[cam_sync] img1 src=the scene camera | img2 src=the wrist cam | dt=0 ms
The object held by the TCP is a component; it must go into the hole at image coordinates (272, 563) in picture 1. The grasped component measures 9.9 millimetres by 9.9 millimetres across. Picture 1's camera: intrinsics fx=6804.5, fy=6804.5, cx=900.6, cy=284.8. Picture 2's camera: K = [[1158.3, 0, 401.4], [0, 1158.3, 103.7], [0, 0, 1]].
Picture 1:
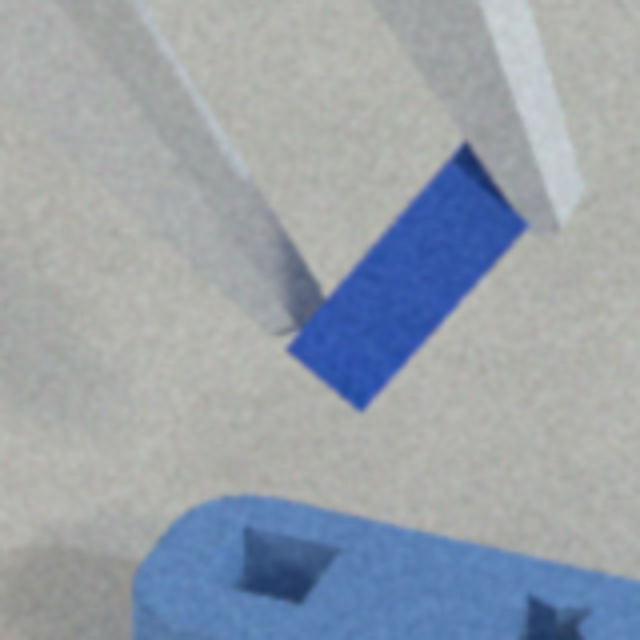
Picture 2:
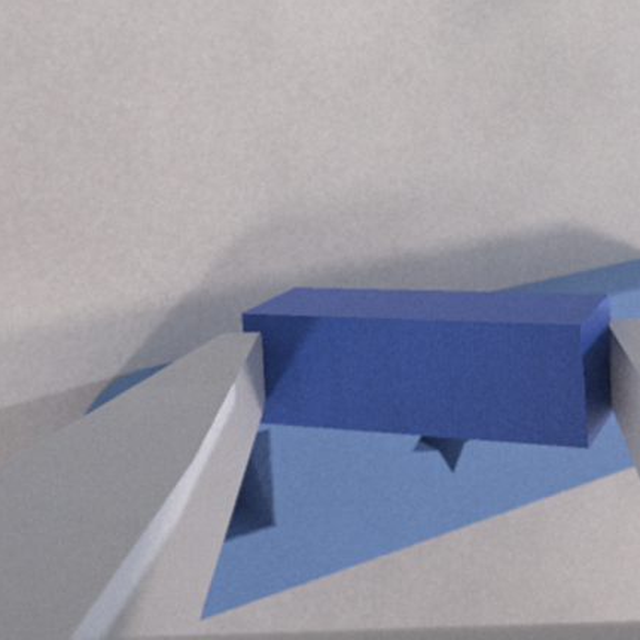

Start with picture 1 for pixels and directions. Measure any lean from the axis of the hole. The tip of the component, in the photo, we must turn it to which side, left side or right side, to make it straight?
right
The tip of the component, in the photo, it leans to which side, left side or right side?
left
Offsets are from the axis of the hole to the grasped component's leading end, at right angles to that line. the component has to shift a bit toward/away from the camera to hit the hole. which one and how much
toward, 16.4 mm
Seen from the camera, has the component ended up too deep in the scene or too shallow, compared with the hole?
Too deep
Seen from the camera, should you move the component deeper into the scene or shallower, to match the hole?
Shallower
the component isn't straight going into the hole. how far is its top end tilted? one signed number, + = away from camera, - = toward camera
-13°
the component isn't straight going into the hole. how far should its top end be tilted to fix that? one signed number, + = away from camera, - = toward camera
+13°
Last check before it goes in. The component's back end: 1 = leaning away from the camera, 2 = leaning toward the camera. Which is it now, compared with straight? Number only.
2
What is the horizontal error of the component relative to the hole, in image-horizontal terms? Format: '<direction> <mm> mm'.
right 7.0 mm
